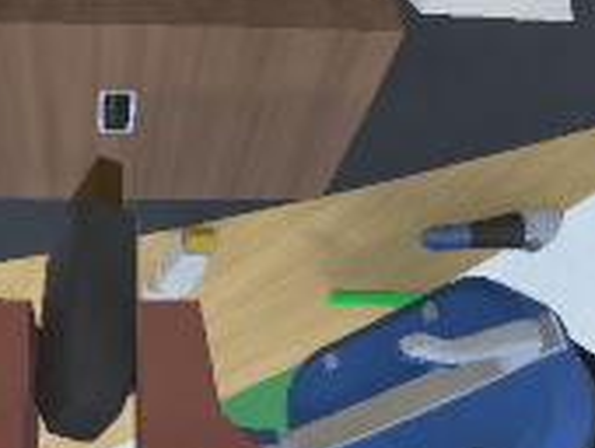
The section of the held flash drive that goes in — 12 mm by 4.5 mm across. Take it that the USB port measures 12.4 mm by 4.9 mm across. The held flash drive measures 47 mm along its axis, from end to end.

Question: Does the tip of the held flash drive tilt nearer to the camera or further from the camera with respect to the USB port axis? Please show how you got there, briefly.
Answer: If it were straight, the held flash drive would be seen about 60° from end-on
It's seen about 41° from end-on
Its tail end leans 60 - 41 = 19° nearer to the camera, so its tip points further from the camera
Answer: Further
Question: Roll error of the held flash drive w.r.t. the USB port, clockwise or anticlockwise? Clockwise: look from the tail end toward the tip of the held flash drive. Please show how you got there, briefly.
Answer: Across its tip, its midline runs from [83, 178] to [106, 187]
Matched to the USB port, that would run from [81, 182] to [108, 183]
So it's rolled about 26° clockwise
Answer: Clockwise
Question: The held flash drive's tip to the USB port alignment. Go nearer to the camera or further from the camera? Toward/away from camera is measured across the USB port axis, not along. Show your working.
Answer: Tip at [94, 182], USB port at [116, 112]
Gap along the axis ≈ 18.7 mm
Pushed straight in, it lands at [95, 93]
Its miss has a component of 19.0 px nearer to the camera
Scale that way ≈ 3.11 px/mm
Offset = 19.0 / 3.11 = 6.1 mm
Answer: Further
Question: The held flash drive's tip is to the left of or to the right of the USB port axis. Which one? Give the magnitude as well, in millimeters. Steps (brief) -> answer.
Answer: Tip at [94, 182], USB port at [116, 112]
Gap along the axis ≈ 18.7 mm
Pushed straight in, it lands at [95, 93]
Its miss has a component of 21.2 px to the left
Scale that way ≈ 5.39 px/mm
Offset = 21.2 / 5.39 = 3.9 mm
Answer: Left, 3.9 mm
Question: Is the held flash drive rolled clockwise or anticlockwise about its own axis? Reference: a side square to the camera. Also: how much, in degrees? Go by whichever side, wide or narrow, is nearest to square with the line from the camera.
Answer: Clockwise, 25°
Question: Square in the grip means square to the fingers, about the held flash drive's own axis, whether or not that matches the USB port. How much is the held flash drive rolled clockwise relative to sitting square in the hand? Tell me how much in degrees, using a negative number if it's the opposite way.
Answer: 29
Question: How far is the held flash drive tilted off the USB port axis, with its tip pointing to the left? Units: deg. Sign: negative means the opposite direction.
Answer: -1
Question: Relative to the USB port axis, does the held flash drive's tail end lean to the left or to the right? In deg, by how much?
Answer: Left, 1°
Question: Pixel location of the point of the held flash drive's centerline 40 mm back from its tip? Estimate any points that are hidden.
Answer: [84, 376]
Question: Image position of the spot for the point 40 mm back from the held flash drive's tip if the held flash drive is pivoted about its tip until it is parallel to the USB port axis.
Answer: [93, 415]
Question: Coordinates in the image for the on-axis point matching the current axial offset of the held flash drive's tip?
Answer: [117, 199]
